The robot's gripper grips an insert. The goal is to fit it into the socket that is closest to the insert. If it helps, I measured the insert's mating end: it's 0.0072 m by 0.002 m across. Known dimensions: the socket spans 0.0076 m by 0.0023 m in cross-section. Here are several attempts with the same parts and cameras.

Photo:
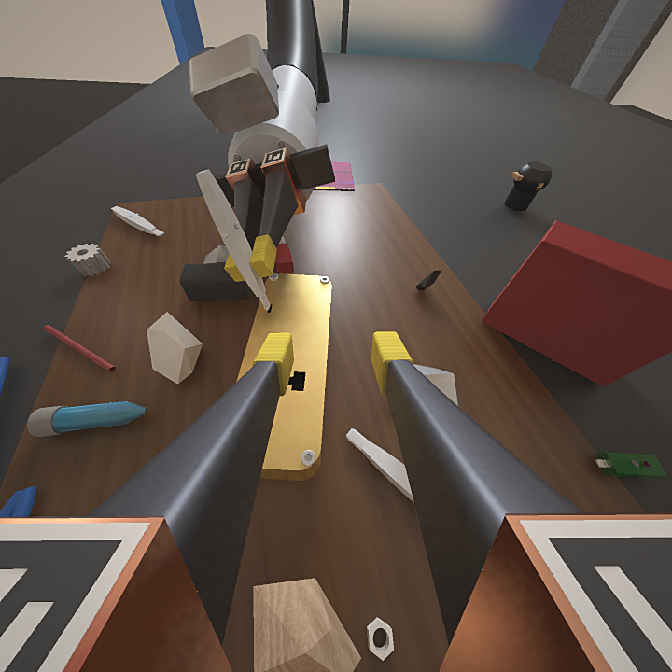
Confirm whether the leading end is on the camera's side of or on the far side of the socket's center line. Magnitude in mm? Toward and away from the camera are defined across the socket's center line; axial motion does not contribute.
camera's side, 2.7 mm
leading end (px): (268, 307)
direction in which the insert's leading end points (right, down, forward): [0.23, 0.72, 0.65]

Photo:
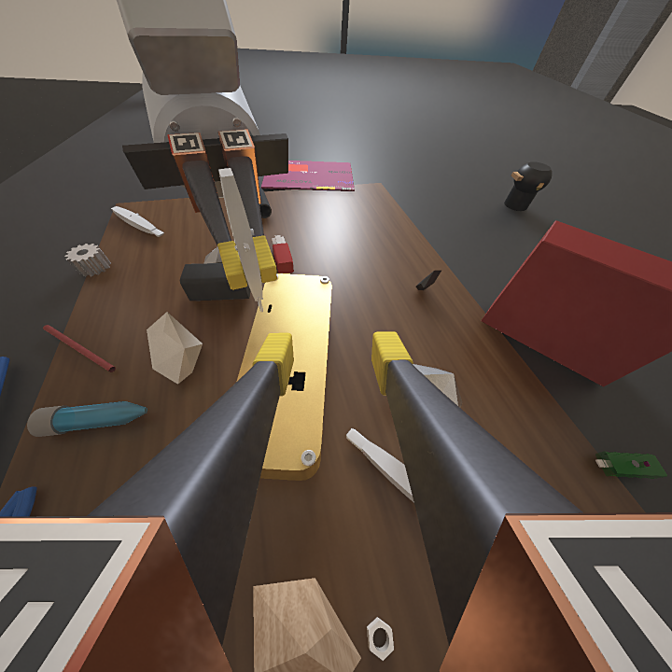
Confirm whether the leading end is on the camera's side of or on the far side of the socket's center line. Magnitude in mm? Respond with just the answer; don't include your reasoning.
camera's side, 9.2 mm
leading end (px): (261, 308)
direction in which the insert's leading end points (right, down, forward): [-0.06, 0.54, 0.84]

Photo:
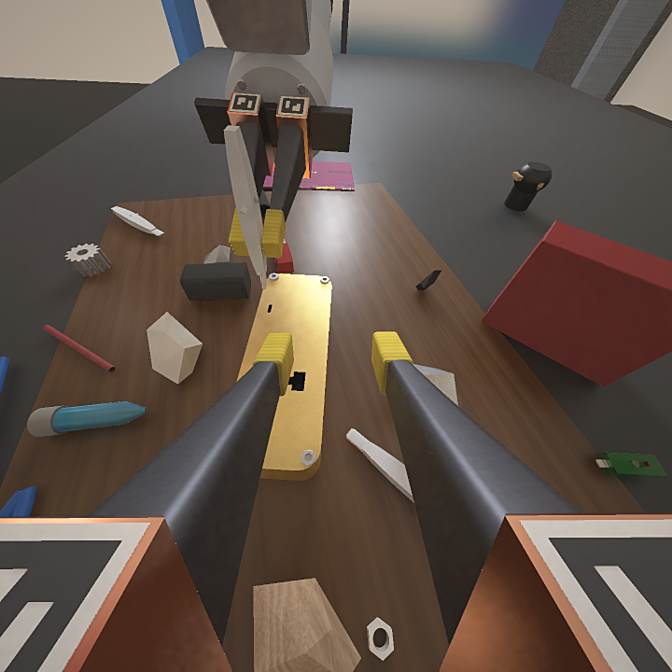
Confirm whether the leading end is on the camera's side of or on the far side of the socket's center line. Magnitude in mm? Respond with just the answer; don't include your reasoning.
0.0 mm
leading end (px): (265, 286)
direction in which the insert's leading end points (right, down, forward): [-0.04, 0.59, 0.81]
